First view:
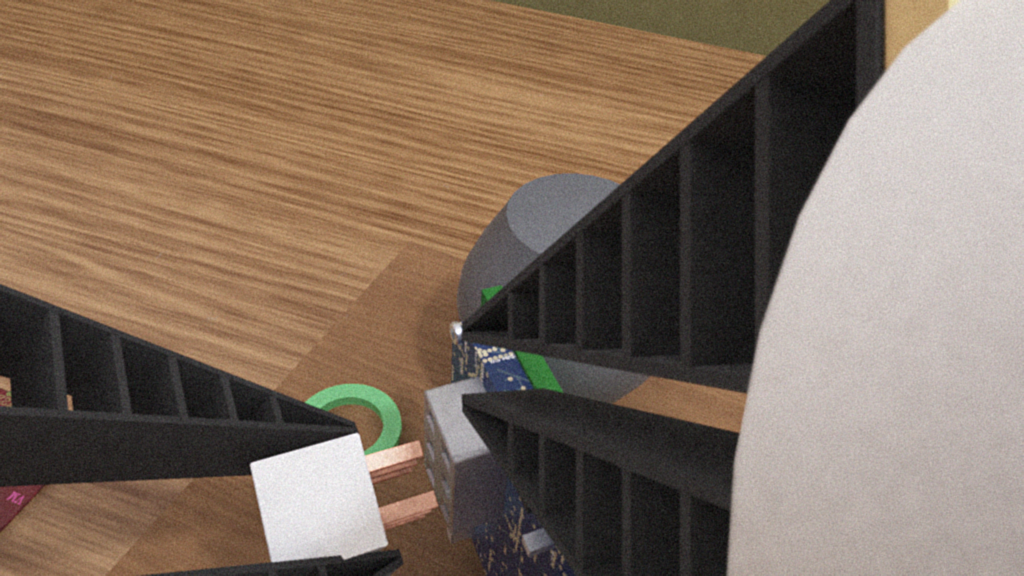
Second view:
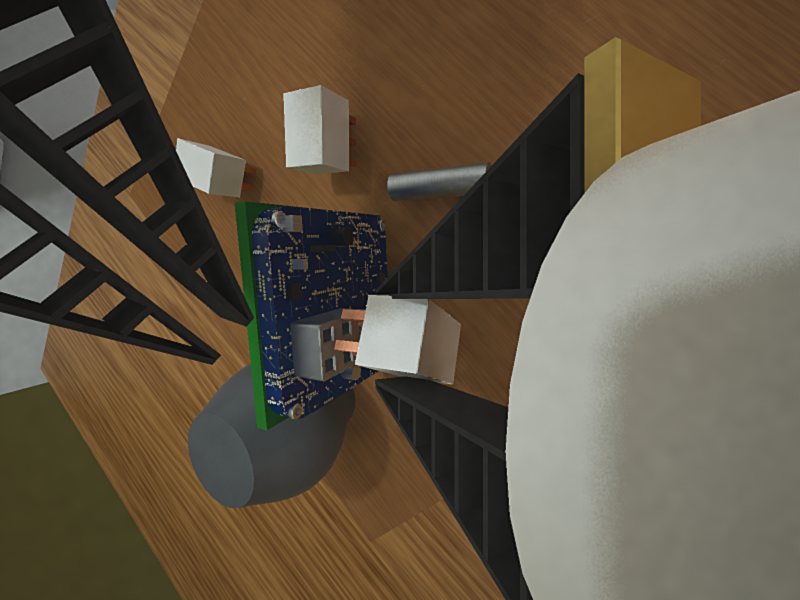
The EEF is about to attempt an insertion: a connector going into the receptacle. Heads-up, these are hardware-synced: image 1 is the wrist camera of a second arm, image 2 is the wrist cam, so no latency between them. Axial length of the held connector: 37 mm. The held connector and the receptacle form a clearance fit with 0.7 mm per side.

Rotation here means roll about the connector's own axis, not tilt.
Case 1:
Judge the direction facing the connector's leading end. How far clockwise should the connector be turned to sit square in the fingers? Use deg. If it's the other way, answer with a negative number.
17
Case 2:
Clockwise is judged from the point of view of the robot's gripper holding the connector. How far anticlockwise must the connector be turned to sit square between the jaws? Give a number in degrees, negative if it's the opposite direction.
17
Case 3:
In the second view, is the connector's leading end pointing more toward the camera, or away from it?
Away
